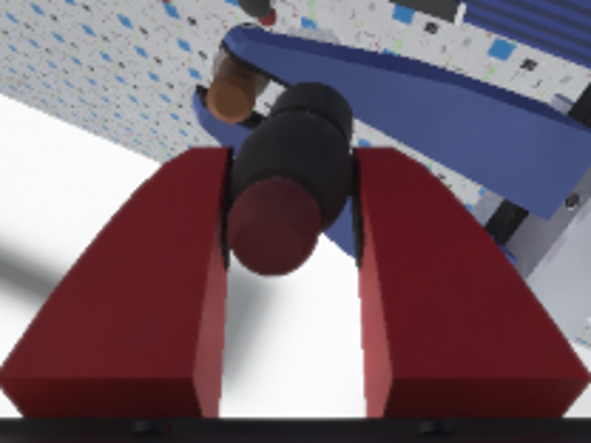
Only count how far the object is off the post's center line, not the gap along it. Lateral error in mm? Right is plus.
19 mm

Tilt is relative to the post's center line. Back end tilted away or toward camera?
away

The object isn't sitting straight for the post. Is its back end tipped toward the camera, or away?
Away

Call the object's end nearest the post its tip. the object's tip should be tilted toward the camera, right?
no

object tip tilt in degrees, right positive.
8

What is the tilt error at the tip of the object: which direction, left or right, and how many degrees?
Right, 8°
